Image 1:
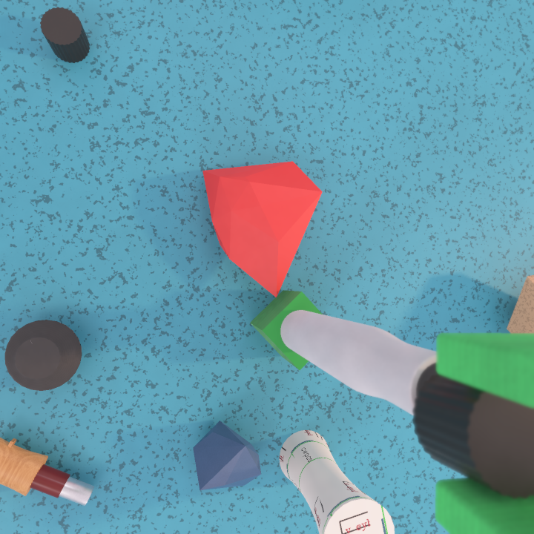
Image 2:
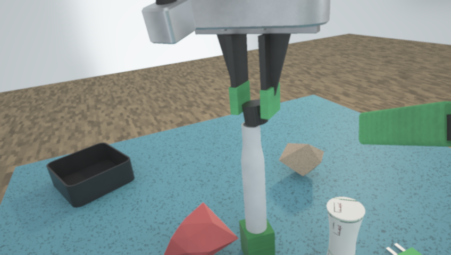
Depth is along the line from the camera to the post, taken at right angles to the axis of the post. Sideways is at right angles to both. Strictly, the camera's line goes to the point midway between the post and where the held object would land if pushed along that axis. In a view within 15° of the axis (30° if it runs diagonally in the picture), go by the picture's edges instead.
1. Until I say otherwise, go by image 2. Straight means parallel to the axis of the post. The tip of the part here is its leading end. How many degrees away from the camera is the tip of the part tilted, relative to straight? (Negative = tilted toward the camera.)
-3°
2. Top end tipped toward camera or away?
away
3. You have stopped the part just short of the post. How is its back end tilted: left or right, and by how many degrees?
Left, 6°
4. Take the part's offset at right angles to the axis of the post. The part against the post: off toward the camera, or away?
toward the camera
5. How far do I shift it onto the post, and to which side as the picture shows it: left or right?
5.5 mm to the left
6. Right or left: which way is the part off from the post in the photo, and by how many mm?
Right, 5.5 mm
